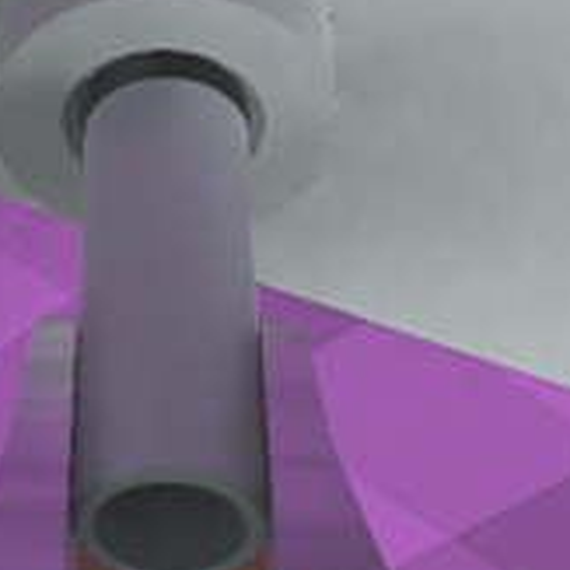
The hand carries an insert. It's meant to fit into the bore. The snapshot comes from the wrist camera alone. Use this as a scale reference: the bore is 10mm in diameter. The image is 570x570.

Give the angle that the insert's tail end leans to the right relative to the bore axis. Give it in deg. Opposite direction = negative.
0
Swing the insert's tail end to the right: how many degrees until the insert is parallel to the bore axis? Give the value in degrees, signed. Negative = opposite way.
0
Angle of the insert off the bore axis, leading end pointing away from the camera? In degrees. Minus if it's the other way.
0
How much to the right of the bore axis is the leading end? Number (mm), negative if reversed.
0.2
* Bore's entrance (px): (162, 123)
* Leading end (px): (165, 136)
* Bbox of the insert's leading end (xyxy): [85, 78, 247, 192]
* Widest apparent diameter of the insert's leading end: 162 px
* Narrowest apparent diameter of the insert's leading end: 114 px
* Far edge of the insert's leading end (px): (166, 192)
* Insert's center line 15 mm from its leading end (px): (168, 348)
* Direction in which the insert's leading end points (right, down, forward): [0.07, -0.62, 0.78]
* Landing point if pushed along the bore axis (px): (165, 122)
